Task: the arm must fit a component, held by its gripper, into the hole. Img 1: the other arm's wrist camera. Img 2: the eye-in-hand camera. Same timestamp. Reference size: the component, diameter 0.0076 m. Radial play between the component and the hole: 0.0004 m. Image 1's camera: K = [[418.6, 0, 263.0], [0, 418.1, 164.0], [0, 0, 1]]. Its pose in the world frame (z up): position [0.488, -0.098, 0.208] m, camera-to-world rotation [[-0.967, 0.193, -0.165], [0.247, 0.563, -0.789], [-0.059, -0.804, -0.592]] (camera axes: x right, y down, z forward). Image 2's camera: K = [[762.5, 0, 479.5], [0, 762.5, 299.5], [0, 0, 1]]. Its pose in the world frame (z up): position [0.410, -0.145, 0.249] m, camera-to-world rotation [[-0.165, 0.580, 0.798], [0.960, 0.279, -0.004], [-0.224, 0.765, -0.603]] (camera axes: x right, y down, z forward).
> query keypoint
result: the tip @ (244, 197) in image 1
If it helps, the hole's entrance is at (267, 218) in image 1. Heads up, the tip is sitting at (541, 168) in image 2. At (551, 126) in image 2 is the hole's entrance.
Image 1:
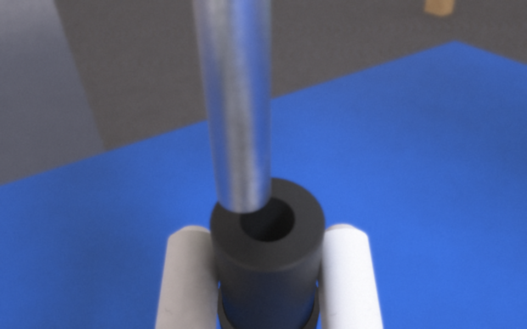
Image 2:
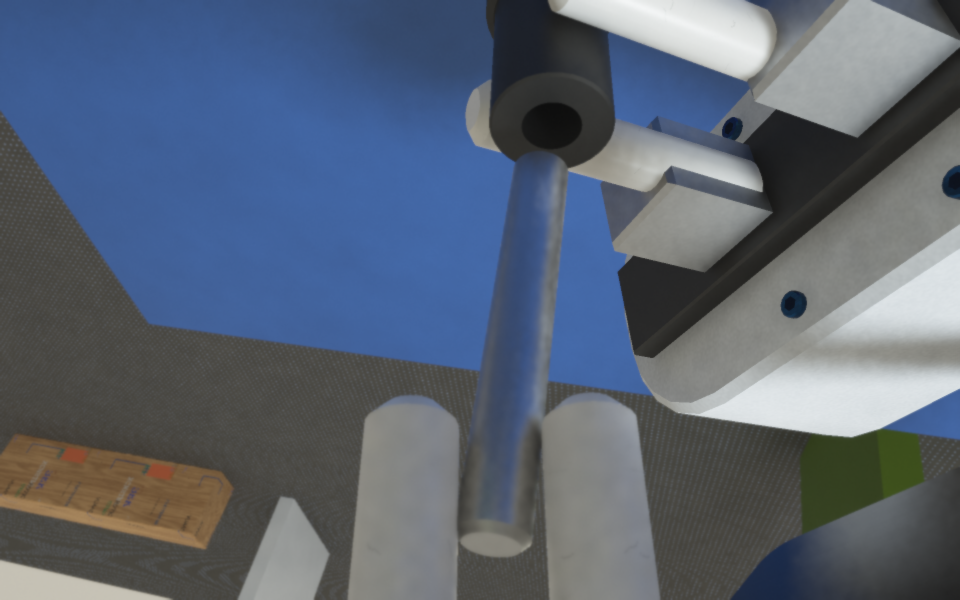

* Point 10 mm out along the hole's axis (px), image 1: (266, 173)
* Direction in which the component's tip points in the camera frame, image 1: [0.01, 0.76, 0.65]
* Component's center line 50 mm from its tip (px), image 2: (495, 510)
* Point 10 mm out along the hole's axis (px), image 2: (552, 177)
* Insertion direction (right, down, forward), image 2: [0.05, -0.80, 0.59]
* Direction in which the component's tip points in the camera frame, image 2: [0.14, -0.77, 0.62]
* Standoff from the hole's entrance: 5.2 mm
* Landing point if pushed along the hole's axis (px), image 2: (541, 142)
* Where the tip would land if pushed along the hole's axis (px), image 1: (245, 218)
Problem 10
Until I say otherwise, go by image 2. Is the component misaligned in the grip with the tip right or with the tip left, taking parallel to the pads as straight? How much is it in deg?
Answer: Right, 8°
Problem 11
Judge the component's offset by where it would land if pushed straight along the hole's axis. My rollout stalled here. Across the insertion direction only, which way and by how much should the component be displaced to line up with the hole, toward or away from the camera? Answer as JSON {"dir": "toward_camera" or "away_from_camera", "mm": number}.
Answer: {"dir": "toward_camera", "mm": 2.9}
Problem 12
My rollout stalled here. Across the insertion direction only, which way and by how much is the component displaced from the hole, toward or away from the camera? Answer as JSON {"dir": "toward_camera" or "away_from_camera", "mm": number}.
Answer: {"dir": "away_from_camera", "mm": 2.9}
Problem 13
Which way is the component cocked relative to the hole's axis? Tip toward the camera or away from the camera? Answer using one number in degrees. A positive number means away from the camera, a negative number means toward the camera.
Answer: 3
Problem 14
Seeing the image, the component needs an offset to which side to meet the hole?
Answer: The right
